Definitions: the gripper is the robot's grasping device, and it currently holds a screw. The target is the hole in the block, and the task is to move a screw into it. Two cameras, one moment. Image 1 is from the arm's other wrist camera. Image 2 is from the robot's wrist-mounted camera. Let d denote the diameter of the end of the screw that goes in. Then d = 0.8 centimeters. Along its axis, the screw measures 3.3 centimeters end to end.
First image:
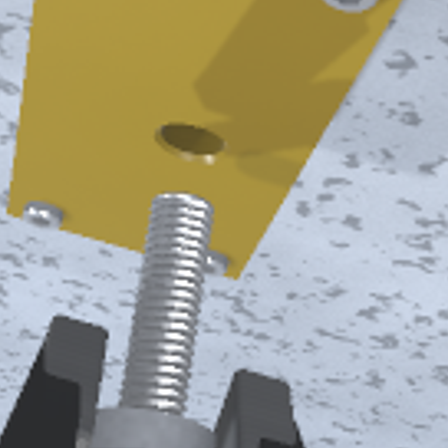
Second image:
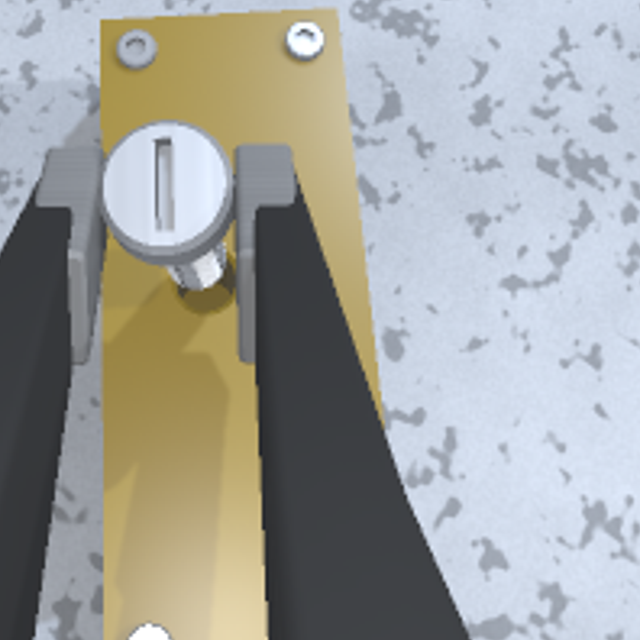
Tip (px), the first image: (183, 204)
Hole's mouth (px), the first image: (191, 143)
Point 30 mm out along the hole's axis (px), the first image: (132, 372)
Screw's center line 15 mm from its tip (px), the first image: (165, 321)
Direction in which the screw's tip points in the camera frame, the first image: [0.14, -0.85, 0.51]
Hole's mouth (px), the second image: (205, 278)
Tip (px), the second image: (197, 259)
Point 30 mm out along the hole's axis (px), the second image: (201, 216)
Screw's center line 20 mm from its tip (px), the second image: (178, 216)
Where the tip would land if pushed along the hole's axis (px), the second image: (198, 275)
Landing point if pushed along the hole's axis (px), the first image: (197, 147)
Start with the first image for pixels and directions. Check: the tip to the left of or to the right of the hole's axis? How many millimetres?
1 mm right
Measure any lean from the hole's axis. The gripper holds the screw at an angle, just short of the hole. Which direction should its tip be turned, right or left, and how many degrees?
Right, 5 degrees
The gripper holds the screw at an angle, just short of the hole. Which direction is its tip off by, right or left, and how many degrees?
Left, 5 degrees
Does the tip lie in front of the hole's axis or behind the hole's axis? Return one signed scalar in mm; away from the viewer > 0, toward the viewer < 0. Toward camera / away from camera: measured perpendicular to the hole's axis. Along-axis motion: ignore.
1
